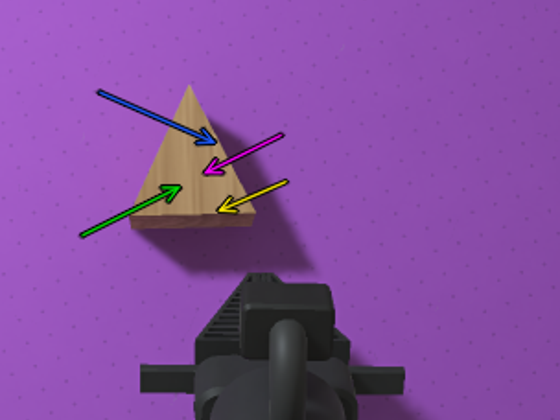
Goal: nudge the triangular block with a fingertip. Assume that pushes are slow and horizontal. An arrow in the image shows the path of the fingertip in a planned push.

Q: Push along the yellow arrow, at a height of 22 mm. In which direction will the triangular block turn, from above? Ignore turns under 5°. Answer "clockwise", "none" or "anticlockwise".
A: clockwise
